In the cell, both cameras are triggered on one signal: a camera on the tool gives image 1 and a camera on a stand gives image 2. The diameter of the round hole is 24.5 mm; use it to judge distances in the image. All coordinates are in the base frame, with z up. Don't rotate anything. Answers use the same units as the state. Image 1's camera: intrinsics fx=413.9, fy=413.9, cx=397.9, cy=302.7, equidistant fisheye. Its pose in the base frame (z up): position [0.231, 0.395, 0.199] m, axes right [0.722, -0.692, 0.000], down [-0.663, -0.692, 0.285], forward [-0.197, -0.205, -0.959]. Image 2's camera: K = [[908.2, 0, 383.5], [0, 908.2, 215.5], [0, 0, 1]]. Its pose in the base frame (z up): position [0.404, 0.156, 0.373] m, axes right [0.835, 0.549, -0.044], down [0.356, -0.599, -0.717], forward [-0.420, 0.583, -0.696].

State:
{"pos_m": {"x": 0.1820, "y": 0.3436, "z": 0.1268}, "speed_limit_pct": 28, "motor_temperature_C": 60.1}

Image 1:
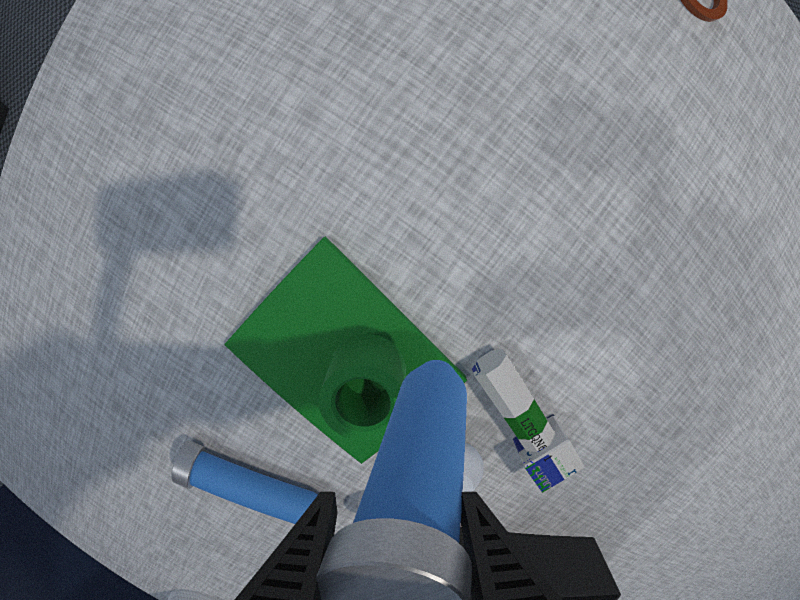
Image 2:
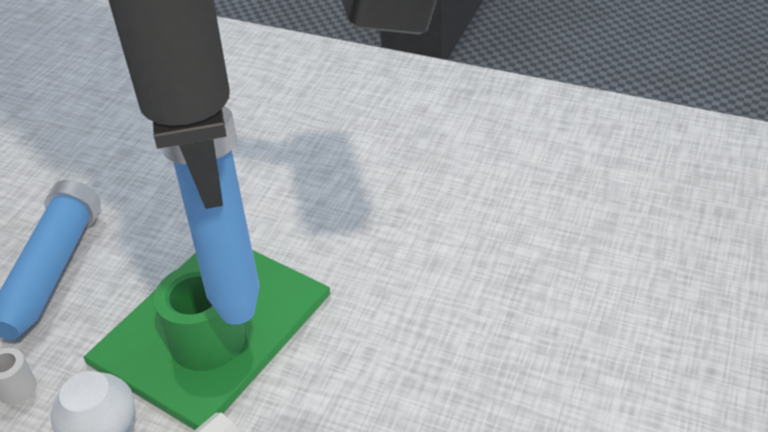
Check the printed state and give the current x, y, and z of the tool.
{"x": 0.1820, "y": 0.3436, "z": 0.1268}
